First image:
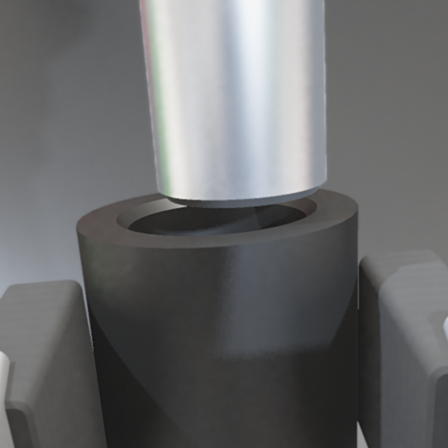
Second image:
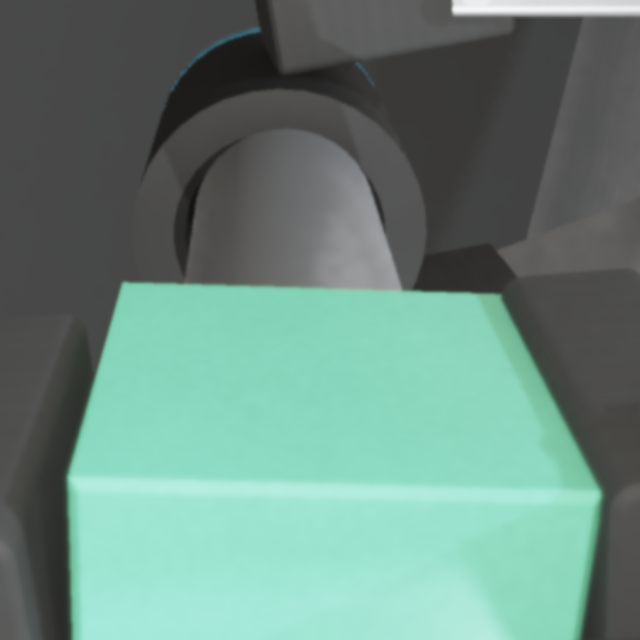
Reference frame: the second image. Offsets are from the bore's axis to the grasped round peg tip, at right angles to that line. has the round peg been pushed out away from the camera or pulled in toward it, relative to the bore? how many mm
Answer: pulled in toward the camera, 3.5 mm

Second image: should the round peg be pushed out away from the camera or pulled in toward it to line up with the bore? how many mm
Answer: pushed out away from the camera, 3.5 mm

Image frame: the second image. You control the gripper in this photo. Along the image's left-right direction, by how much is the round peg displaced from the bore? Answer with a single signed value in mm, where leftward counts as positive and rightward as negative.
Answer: -0.8 mm

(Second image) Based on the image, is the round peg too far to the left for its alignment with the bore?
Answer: No
